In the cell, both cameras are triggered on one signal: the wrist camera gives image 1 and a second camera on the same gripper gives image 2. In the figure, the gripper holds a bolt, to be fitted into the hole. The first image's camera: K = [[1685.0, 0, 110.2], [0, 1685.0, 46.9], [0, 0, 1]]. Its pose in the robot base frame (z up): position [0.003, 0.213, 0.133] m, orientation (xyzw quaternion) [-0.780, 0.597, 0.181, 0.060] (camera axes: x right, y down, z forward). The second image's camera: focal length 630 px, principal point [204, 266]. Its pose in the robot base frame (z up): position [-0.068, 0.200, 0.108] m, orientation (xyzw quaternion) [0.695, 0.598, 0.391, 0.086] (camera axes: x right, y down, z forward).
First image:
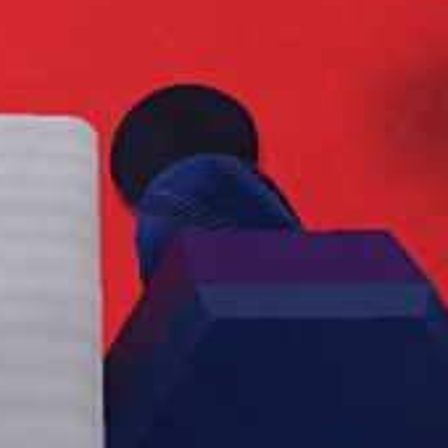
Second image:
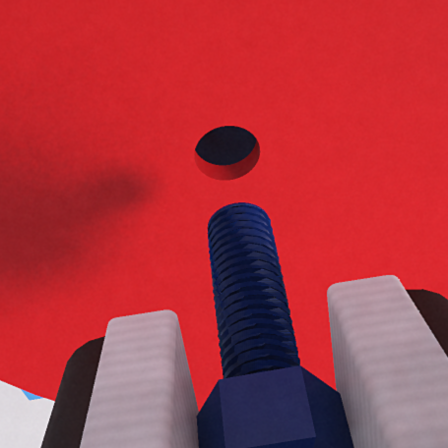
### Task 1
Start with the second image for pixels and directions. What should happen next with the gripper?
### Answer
It's lined up and straight, so push it straight in.
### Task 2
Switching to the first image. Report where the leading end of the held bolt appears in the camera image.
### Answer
[212, 229]
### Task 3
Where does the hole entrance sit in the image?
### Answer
[187, 161]
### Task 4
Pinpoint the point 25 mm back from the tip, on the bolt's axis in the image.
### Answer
[278, 398]
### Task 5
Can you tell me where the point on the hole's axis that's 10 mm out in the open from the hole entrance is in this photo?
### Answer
[202, 198]
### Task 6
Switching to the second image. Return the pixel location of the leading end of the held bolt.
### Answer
[238, 225]
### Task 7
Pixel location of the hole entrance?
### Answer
[227, 154]
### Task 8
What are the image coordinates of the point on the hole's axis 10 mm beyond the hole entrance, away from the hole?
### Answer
[234, 199]
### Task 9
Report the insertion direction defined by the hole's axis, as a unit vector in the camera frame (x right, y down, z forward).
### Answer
[-0.07, -0.71, 0.70]
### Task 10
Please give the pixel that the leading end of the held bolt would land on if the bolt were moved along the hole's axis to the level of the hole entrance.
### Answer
[226, 152]
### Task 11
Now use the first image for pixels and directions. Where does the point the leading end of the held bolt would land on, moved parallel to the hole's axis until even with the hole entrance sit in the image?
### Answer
[188, 167]
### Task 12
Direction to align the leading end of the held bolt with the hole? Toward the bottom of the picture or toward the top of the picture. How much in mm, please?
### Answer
Up, 0.4 mm
